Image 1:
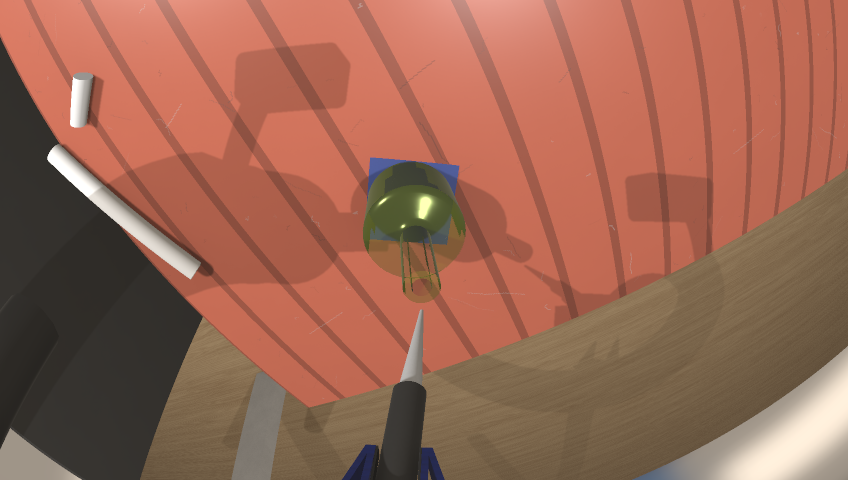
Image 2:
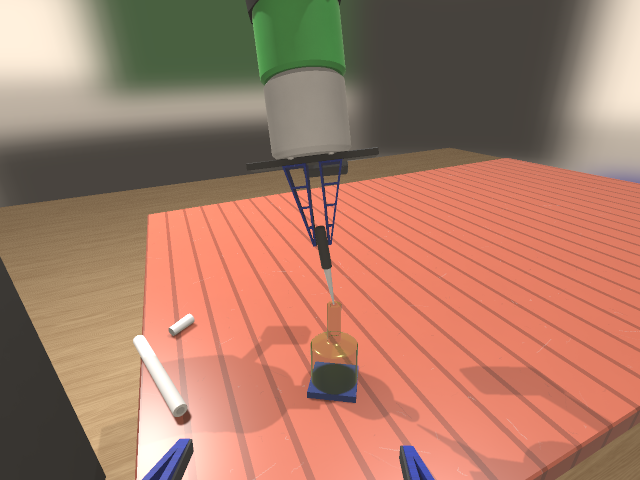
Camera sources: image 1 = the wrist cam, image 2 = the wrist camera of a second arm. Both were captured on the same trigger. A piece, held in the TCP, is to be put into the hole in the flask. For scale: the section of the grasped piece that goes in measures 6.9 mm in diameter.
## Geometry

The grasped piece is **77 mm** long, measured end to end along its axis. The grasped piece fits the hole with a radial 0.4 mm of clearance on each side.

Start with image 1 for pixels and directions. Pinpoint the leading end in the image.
(421, 310)

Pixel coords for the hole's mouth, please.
(421, 287)

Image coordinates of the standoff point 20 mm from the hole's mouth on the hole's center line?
(426, 321)

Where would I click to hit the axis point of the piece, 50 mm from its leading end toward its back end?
(404, 423)

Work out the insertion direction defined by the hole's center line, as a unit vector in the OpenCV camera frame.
[-0.08, -0.44, 0.89]

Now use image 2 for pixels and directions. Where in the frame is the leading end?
(333, 304)

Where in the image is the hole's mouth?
(334, 304)

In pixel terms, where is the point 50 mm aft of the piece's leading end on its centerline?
(324, 255)

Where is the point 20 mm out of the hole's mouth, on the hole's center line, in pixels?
(334, 285)

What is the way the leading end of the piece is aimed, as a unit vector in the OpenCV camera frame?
[0.18, 0.94, 0.29]

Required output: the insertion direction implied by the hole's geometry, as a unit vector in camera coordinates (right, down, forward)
[0.01, 0.96, 0.29]

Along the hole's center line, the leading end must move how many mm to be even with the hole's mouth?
3.8 mm

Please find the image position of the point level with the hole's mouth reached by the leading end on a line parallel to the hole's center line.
(333, 308)

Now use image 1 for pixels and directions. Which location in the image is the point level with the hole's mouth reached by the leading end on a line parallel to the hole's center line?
(421, 304)

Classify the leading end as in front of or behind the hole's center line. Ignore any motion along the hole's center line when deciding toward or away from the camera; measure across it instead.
Behind

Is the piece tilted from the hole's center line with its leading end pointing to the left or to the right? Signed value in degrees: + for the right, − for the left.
+9

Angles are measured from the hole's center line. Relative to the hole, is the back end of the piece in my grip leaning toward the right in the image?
No

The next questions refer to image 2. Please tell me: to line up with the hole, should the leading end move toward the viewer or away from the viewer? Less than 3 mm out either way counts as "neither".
Away

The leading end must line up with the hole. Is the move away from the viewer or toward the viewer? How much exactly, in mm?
Away, 7.6 mm

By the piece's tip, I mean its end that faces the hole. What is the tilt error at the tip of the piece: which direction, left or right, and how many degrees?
Right, 9°

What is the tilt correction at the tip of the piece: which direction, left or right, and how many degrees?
Left, 9°
